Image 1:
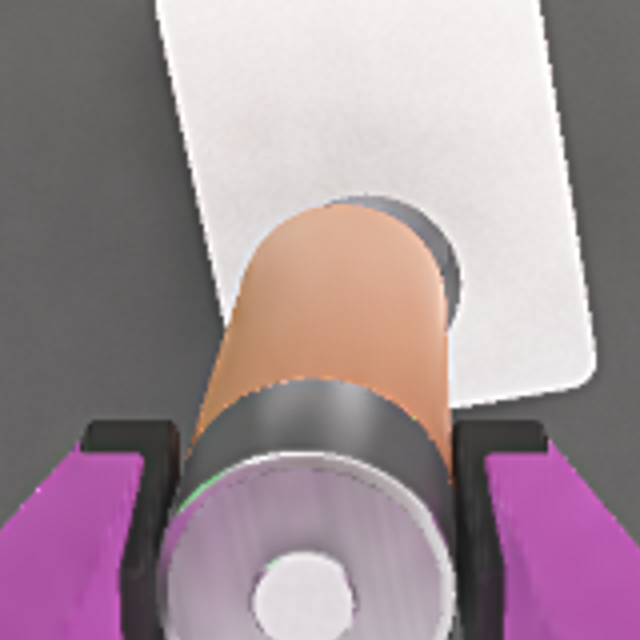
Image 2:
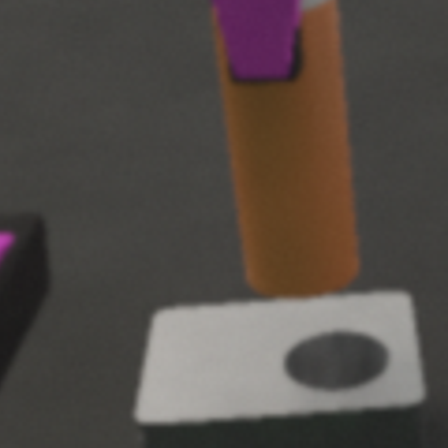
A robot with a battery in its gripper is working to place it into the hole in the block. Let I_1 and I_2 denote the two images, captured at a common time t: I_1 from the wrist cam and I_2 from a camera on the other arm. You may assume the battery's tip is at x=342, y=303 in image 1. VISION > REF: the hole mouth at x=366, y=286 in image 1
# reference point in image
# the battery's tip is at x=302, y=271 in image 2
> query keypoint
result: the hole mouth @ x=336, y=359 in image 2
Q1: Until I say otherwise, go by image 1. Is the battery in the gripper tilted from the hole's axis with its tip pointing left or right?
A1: Right
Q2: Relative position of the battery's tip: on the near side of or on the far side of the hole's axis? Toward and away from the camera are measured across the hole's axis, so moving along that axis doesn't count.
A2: Near side
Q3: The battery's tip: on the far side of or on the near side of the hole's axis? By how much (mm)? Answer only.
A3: Near side, 4.5 mm
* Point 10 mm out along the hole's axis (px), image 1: x=367, y=312
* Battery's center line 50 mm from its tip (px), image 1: x=318, y=486
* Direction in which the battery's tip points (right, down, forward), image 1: [0.04, -0.38, 0.92]
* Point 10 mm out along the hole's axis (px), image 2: x=332, y=317
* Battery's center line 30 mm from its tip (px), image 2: x=286, y=127
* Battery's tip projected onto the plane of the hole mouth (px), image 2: x=312, y=366
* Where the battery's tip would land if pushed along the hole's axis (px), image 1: x=344, y=248
